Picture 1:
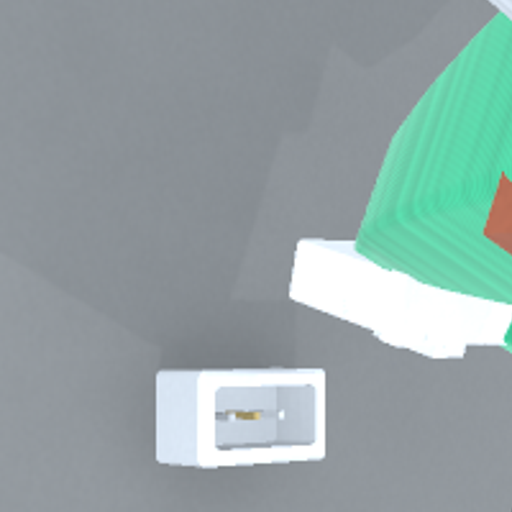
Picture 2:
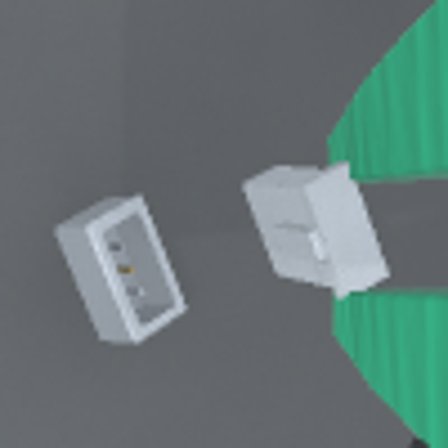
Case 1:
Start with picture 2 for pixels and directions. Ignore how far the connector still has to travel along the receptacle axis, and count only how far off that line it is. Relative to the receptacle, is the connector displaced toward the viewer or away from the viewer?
Away from the viewer
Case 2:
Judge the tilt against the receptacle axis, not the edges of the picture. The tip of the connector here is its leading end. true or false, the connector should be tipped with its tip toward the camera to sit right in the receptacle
true
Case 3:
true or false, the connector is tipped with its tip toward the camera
false
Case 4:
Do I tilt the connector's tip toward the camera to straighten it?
Yes.
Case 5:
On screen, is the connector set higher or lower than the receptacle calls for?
higher
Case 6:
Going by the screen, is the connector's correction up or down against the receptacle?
The correction is down on the screen.
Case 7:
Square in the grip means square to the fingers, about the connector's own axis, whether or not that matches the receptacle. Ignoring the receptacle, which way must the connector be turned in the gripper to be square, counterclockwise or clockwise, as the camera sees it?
It must be turned clockwise in the gripper.
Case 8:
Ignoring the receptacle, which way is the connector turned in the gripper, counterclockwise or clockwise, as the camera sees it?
It's turned counterclockwise in the gripper.
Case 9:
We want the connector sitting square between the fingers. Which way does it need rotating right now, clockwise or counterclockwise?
It needs rotating clockwise, by 24°.
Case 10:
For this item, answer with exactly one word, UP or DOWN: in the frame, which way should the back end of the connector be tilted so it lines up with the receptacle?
UP
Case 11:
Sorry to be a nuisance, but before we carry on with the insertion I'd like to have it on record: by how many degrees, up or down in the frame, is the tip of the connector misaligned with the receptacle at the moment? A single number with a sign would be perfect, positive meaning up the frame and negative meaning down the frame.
+6°
